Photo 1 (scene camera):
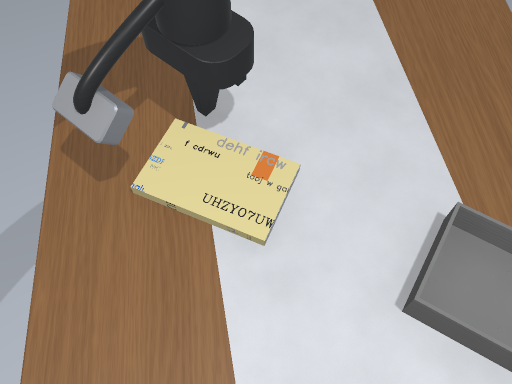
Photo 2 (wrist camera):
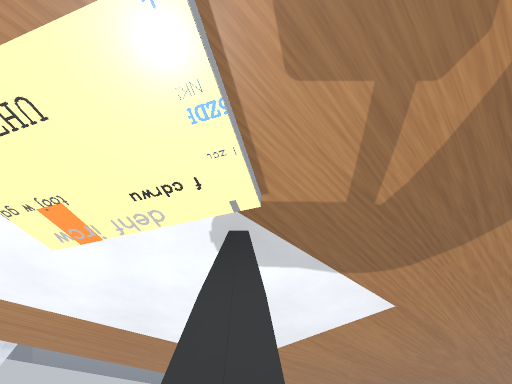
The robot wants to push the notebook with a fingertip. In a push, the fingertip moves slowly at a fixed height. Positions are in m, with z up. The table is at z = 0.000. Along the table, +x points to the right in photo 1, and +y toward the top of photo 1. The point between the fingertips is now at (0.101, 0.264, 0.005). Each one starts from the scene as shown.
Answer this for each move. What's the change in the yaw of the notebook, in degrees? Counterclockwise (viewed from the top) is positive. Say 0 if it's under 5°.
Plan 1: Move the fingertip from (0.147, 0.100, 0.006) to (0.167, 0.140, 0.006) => 18
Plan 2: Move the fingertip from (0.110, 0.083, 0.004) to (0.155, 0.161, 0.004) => 28
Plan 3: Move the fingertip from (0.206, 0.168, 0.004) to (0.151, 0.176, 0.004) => 0
